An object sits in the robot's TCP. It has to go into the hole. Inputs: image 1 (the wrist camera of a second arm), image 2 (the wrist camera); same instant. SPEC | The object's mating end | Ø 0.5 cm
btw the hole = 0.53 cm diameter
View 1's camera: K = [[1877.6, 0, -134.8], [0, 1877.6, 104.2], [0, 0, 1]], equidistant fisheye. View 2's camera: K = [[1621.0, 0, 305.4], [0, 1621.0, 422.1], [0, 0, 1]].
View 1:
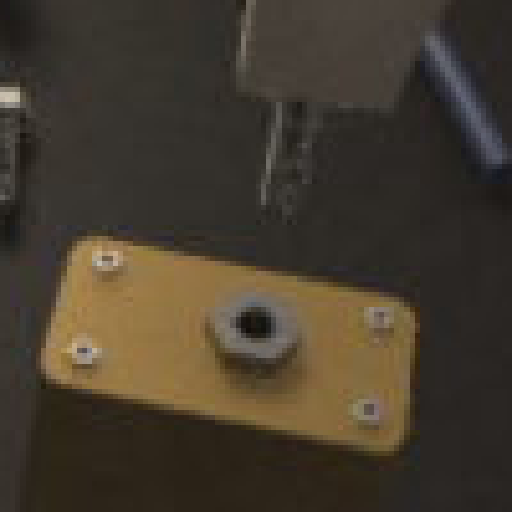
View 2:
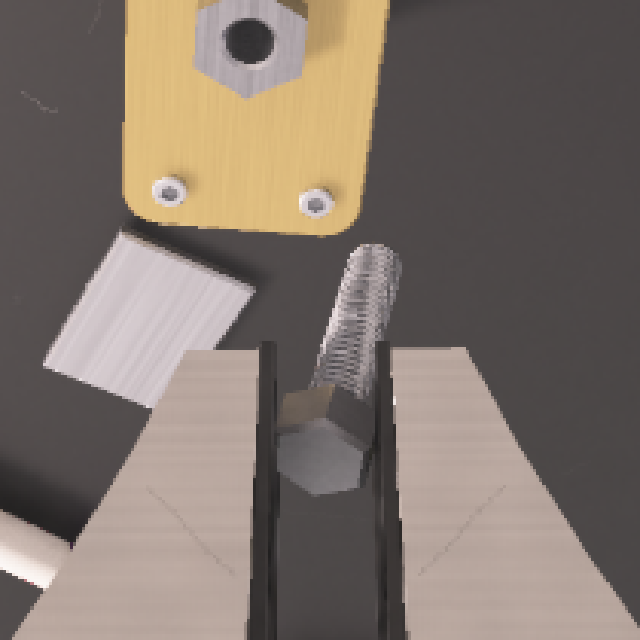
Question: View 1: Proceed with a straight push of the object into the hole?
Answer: Not yet. Tilt the object's tail end 11° closer to the camera, pivoting on its tip. Shift the object 0.7 mm right and 12.8 mm farther from the camera. Then guide it straight in.
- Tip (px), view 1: (280, 204)
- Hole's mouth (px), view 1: (255, 323)
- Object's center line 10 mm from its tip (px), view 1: (295, 131)
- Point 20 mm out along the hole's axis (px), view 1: (282, 218)
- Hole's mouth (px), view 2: (249, 44)
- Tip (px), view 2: (375, 263)
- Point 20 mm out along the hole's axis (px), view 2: (243, 149)
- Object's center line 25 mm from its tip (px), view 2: (322, 448)
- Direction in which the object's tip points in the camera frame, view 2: [0.20, -0.67, 0.72]
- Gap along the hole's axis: 34.7 mm
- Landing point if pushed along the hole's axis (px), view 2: (367, 66)
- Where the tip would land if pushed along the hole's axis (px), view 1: (232, 392)

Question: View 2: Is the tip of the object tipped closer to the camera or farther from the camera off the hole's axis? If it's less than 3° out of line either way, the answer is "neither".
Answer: neither

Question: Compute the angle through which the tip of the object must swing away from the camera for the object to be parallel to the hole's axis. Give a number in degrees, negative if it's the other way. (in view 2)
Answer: 0
